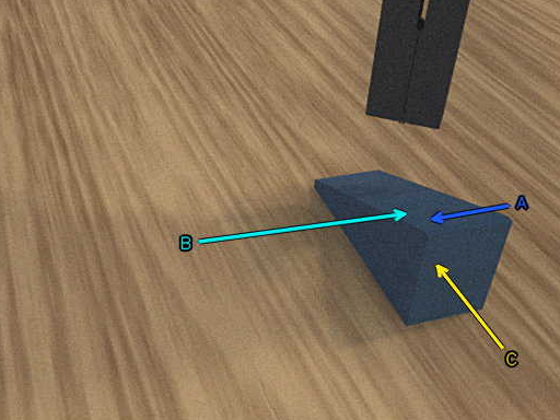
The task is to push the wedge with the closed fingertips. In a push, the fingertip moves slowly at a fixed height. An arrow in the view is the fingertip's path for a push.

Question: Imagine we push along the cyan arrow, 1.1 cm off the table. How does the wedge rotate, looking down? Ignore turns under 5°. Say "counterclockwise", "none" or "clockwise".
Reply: clockwise
